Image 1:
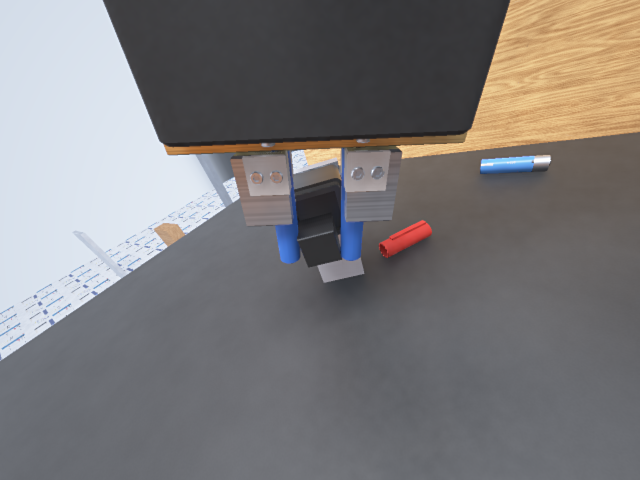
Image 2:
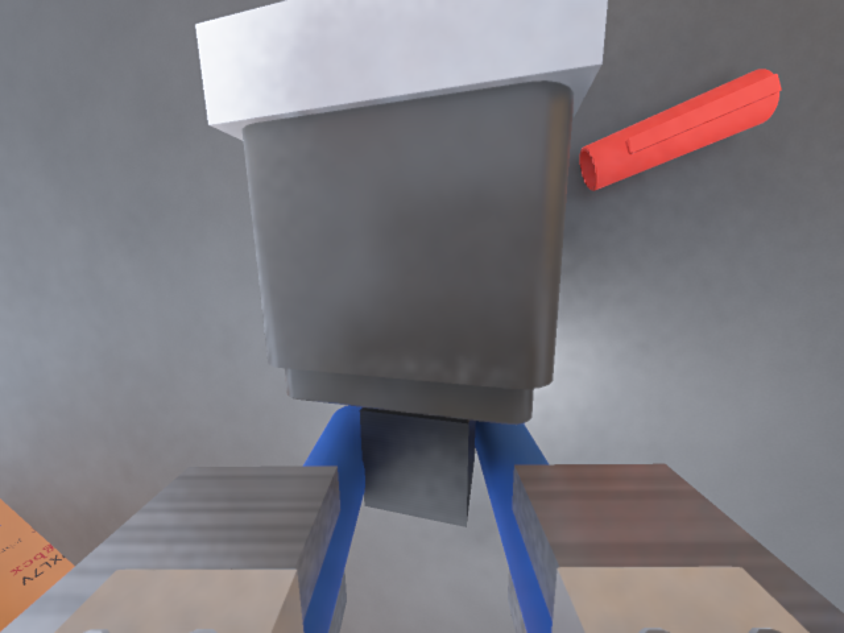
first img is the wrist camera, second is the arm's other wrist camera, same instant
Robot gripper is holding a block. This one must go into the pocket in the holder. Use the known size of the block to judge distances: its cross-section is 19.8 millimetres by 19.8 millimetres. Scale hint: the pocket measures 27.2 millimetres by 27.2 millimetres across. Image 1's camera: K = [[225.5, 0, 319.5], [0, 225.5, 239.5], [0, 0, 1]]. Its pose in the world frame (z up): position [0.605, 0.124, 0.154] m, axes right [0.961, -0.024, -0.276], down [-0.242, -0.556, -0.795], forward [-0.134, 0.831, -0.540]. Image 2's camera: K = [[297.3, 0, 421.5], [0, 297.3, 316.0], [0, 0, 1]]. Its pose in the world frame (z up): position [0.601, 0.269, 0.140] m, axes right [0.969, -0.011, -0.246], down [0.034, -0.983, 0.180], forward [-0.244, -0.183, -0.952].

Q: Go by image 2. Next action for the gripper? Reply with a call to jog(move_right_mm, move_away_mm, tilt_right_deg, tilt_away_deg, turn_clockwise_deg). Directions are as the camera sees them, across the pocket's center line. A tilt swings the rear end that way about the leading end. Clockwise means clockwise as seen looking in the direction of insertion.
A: jog(0.0, -5.6, 0, 0, 0)
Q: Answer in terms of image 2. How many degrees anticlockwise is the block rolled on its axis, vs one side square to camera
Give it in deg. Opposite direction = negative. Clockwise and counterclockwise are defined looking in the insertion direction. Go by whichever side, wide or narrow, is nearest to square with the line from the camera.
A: +14
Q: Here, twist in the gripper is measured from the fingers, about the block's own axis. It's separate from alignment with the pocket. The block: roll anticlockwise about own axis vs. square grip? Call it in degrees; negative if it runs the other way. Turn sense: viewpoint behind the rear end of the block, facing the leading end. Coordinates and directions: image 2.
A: +14
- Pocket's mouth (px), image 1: (318, 216)
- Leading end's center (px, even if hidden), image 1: (319, 230)
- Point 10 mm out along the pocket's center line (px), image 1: (319, 224)
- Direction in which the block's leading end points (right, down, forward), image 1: [-0.02, -0.56, 0.83]
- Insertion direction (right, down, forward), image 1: [-0.02, -0.56, 0.83]
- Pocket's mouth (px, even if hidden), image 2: (424, 366)
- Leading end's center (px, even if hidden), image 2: (425, 390)
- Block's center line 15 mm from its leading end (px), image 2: (425, 455)
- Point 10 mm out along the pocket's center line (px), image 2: (425, 417)
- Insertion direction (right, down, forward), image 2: [-0.01, -0.98, -0.18]
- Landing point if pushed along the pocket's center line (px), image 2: (424, 357)
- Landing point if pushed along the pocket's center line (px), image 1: (319, 224)
